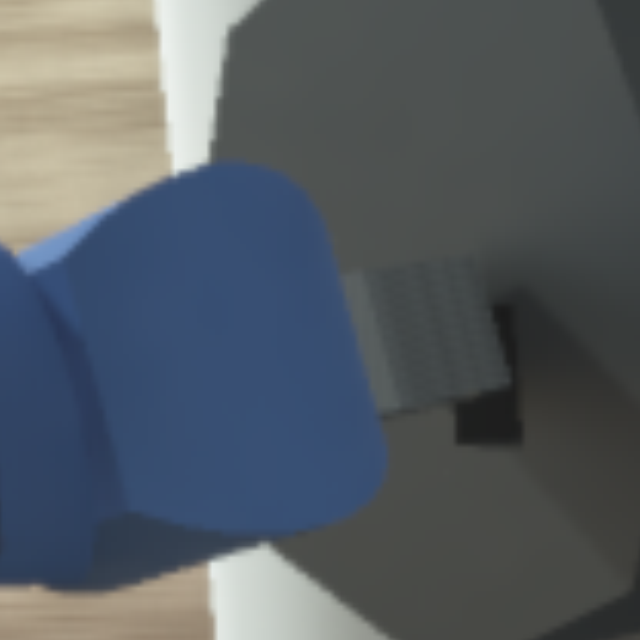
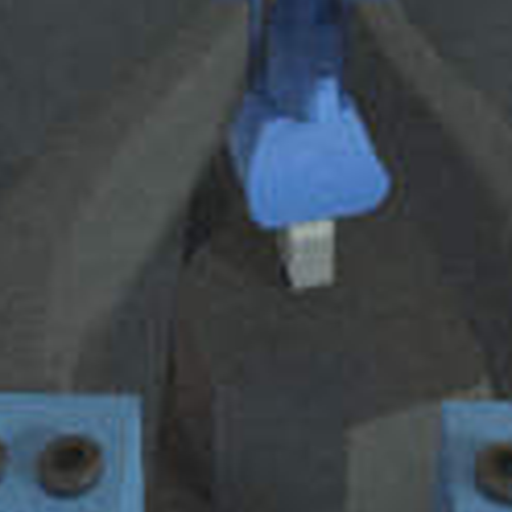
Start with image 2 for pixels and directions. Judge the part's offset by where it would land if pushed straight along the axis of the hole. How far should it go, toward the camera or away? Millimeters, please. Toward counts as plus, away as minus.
-3.8 mm
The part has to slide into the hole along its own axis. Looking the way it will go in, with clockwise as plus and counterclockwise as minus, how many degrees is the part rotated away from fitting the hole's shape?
-14°
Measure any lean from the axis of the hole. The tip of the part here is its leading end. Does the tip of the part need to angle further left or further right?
Further left
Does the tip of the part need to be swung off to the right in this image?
No.
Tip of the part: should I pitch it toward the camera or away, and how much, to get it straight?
Away, 2°
